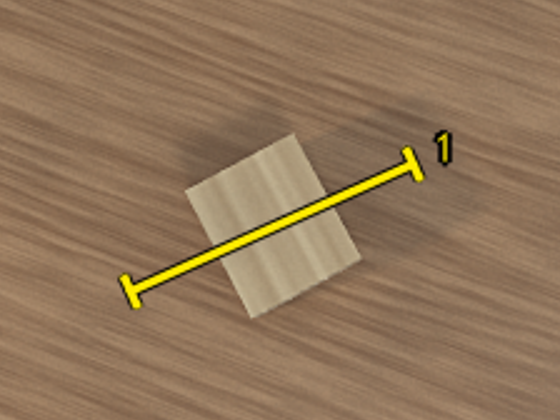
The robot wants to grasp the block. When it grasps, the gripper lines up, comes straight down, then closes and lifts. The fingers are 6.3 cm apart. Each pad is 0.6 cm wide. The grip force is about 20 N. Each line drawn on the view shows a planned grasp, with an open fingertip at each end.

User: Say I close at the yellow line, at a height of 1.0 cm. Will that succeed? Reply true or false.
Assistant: true
